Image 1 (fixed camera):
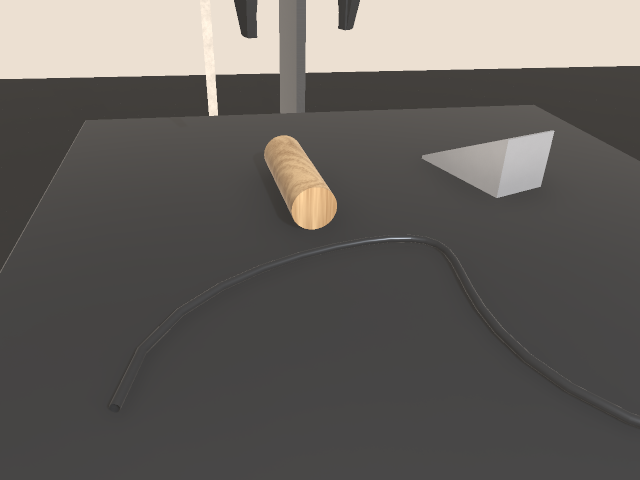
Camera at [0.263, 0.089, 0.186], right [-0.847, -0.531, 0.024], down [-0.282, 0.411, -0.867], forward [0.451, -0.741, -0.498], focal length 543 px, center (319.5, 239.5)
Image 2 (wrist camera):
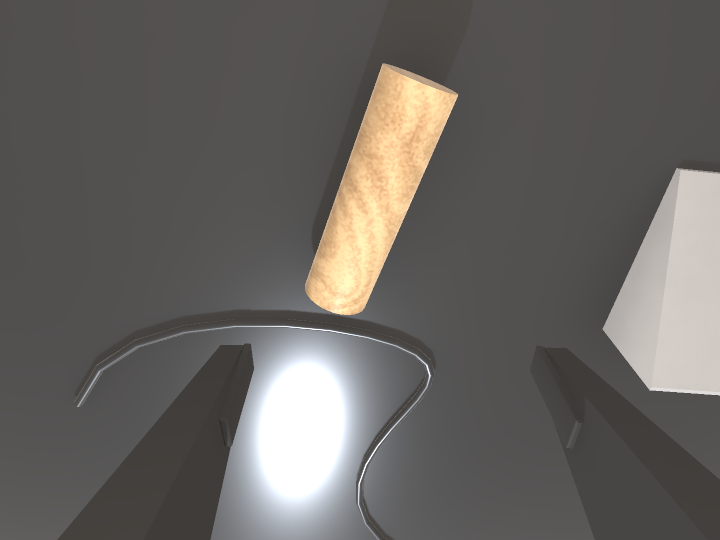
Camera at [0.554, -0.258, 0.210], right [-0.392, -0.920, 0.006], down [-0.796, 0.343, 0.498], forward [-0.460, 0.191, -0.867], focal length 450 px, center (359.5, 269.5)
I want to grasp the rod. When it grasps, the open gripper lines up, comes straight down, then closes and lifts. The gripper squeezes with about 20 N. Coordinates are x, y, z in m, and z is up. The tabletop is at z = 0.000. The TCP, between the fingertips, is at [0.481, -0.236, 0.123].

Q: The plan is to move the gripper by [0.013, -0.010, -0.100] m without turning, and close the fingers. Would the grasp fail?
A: Yes.

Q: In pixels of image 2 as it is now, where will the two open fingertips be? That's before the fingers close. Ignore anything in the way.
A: [304, 171] and [469, 173]

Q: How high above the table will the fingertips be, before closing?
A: 0.024 m
